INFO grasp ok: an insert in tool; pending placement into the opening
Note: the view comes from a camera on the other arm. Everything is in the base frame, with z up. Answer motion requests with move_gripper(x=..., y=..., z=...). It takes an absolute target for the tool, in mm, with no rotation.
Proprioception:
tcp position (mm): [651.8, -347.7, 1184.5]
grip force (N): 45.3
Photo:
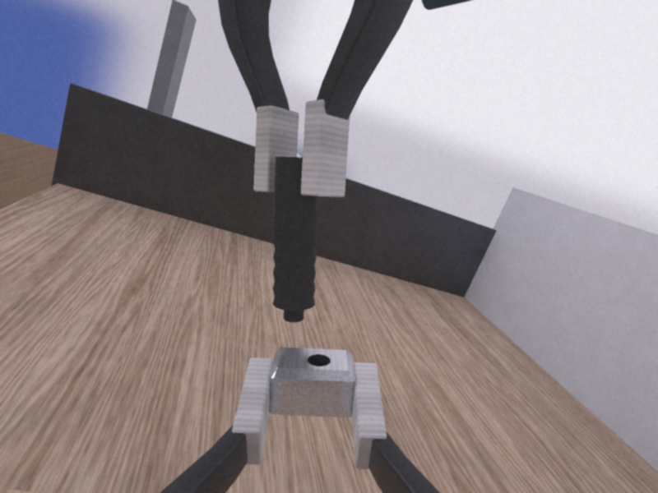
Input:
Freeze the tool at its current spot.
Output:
move_gripper(x=651.8, y=-347.7, z=1184.5)
